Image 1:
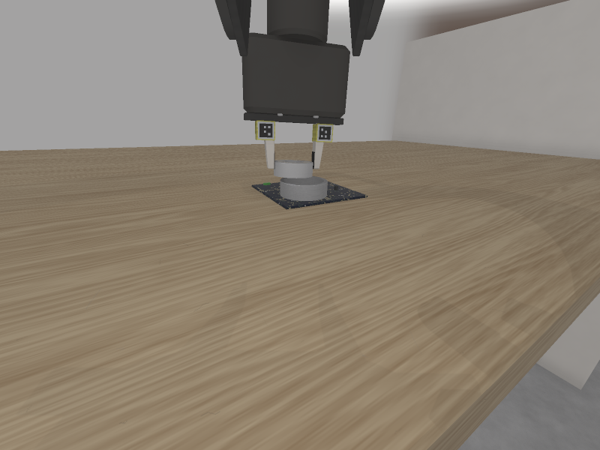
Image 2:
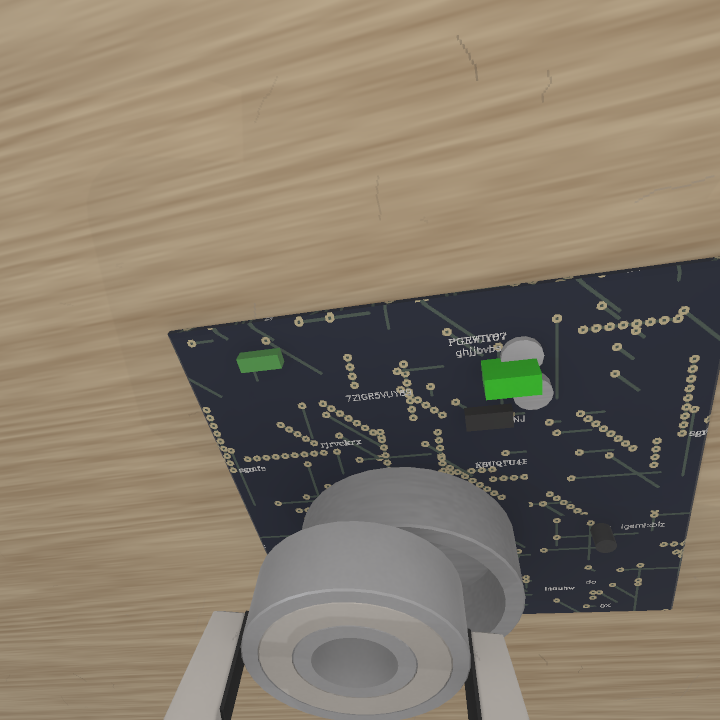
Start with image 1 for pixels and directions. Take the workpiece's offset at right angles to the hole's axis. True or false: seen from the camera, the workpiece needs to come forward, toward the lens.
True
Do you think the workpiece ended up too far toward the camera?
No
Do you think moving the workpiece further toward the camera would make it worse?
No
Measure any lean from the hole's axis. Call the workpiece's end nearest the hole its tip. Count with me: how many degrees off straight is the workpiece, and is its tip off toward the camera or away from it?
3.4 degrees, toward the camera.
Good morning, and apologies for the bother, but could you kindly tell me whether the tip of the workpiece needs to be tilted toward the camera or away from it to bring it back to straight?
Away
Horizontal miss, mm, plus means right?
-11.2 mm
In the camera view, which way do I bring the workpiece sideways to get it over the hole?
To the right
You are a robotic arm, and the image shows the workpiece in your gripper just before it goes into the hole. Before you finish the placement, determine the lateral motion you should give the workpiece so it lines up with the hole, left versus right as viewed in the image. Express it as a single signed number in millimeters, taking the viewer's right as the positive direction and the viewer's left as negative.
+11.2 mm
